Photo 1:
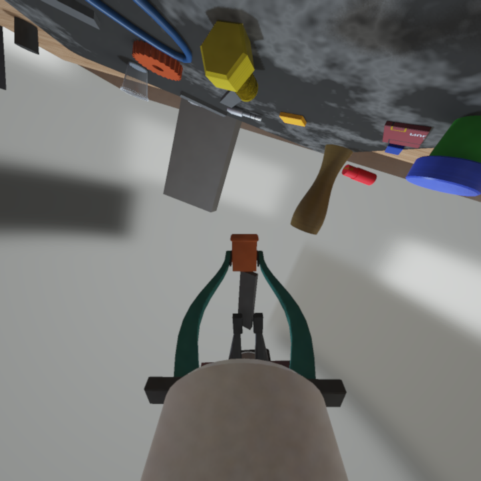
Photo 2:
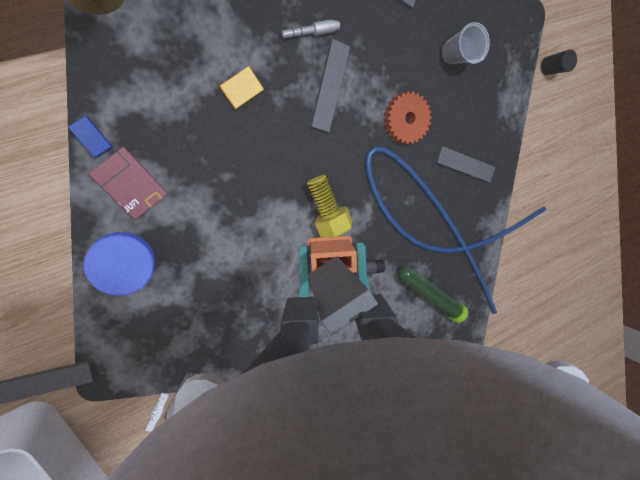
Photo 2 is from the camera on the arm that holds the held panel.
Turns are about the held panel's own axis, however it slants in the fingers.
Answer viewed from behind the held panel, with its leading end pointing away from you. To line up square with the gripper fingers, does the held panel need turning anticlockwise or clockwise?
Clockwise
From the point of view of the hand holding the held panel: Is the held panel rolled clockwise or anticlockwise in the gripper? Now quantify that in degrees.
Anticlockwise, 31°
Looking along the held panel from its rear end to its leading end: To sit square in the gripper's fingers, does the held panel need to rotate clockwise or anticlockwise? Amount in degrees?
Clockwise, 31°
